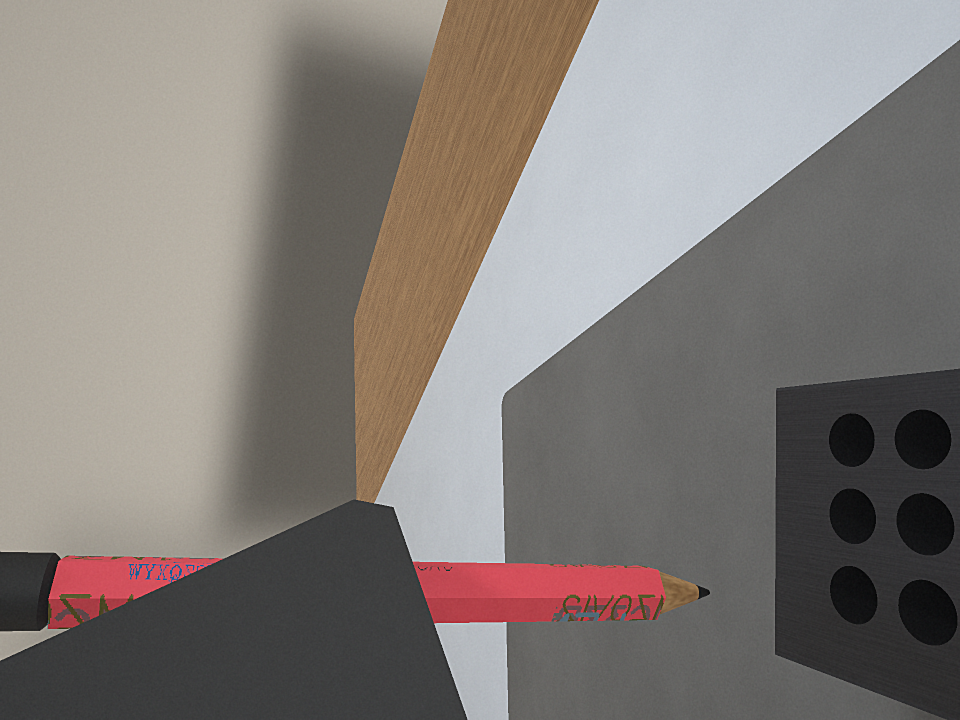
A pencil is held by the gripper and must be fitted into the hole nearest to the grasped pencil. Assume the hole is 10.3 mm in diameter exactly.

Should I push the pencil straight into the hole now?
Yes. It's lined up and straight, so guide it straight in.
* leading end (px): (708, 592)
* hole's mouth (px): (852, 594)
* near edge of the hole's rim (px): (876, 594)
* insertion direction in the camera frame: [0.93, 0.12, 0.34]
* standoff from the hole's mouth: 32.5 mm
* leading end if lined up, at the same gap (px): (709, 594)
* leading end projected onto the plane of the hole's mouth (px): (850, 592)
